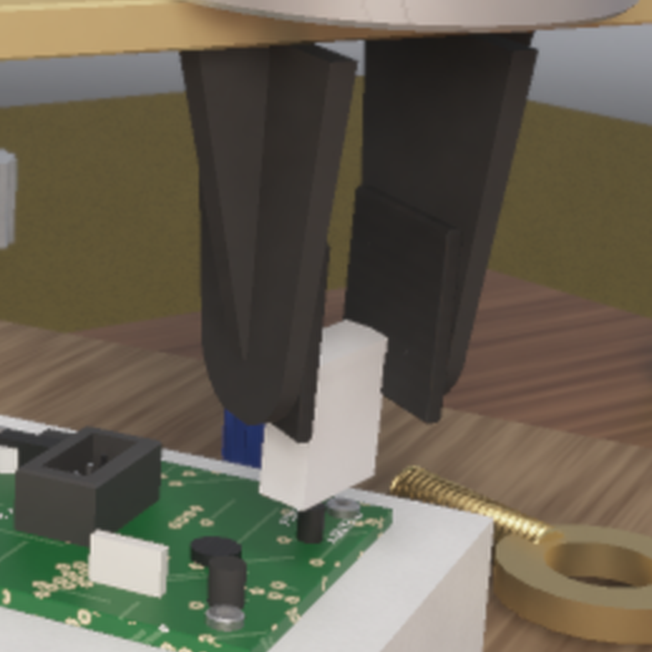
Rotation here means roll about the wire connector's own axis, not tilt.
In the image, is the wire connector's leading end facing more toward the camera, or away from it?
away

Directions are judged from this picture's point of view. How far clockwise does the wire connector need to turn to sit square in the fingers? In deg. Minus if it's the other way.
23

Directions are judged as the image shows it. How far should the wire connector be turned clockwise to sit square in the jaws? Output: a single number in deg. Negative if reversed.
23

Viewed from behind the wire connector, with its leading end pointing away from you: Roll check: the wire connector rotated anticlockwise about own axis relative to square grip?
yes
